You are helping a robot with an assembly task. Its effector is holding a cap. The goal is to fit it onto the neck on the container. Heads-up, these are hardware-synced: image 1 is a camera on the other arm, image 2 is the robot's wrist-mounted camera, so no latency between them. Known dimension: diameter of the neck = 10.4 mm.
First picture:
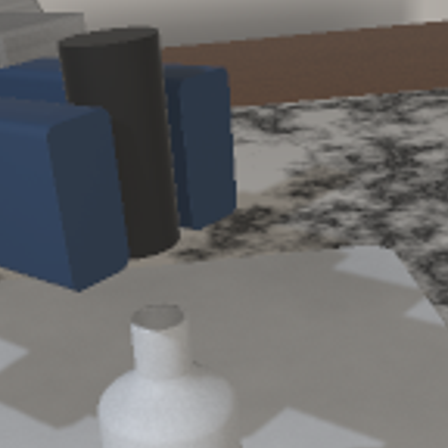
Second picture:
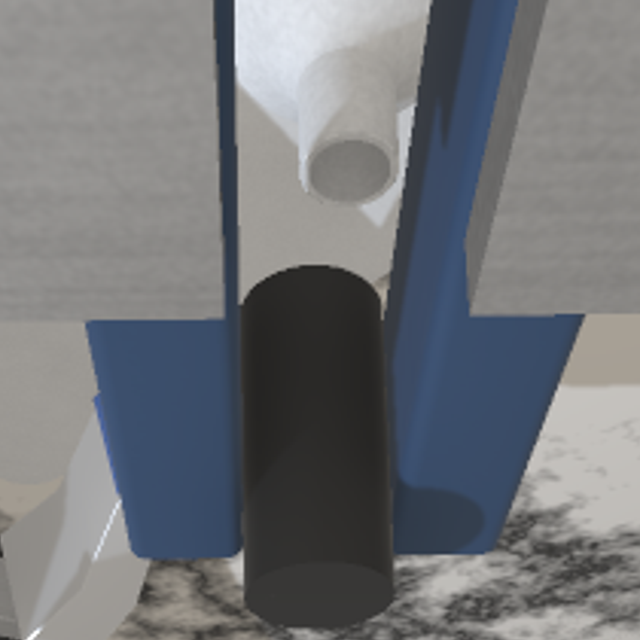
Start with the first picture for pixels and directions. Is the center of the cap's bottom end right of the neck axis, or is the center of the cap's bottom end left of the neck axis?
Left
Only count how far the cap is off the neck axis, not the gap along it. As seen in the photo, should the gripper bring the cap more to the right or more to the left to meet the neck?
It should bring it more to the right.
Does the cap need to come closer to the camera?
No.
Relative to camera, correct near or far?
Far
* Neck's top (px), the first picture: x=159, y=317
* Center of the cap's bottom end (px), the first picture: x=135, y=242
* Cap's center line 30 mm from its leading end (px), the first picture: x=109, y=47
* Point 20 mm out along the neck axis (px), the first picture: x=148, y=208
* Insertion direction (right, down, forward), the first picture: [0.09, 0.86, 0.51]
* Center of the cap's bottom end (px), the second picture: x=310, y=313
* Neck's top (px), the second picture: x=349, y=172
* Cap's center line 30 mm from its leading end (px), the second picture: x=319, y=583
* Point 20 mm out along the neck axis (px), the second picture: x=356, y=344
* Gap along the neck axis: 15.8 mm
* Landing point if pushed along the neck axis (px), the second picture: x=306, y=178
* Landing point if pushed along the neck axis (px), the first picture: x=145, y=328
